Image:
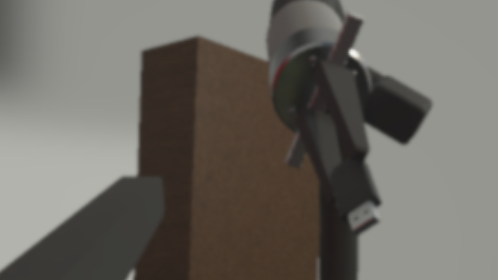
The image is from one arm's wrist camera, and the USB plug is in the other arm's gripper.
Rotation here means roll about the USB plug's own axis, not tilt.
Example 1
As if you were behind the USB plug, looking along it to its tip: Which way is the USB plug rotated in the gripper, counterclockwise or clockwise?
counterclockwise

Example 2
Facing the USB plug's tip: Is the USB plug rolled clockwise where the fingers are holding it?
yes

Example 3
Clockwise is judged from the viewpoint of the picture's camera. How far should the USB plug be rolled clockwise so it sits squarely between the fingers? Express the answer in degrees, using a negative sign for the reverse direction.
-31
